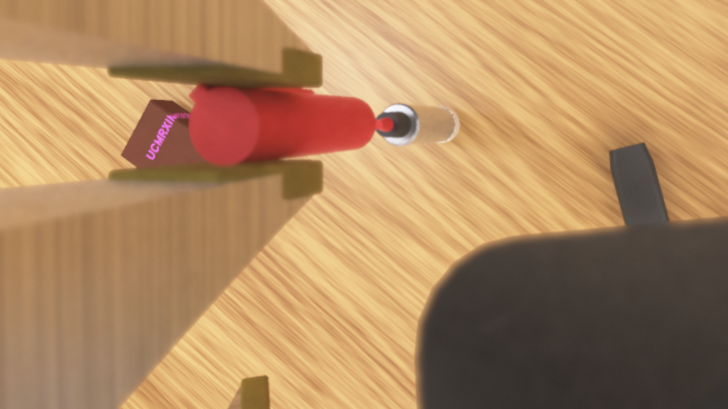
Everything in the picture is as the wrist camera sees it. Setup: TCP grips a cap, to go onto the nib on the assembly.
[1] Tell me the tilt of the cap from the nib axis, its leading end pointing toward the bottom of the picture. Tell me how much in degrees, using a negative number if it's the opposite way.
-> -1
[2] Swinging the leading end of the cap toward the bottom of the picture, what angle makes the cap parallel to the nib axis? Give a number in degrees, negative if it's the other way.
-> 1
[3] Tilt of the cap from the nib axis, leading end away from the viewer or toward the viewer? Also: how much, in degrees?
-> 0°
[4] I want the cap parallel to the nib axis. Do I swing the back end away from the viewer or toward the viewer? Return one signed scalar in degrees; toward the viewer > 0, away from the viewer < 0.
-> 0
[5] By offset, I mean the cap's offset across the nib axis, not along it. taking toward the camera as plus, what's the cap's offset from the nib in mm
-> +1.1 mm
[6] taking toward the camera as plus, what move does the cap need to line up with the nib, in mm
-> -1.1 mm
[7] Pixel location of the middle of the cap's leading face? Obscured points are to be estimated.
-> (351, 123)
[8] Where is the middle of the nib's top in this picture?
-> (378, 124)
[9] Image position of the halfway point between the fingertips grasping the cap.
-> (278, 123)
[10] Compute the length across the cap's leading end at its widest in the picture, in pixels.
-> 53 px
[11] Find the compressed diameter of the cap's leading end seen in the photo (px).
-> 50 px
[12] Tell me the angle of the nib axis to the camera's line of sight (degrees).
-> 20°
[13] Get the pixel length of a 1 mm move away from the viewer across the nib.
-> 4.0
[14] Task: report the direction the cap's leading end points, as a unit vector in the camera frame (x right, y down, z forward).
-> [0.23, -0.03, 0.97]
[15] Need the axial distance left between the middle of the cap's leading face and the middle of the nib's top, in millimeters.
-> 19.0 mm
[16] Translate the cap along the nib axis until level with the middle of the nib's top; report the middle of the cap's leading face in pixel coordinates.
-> (382, 123)
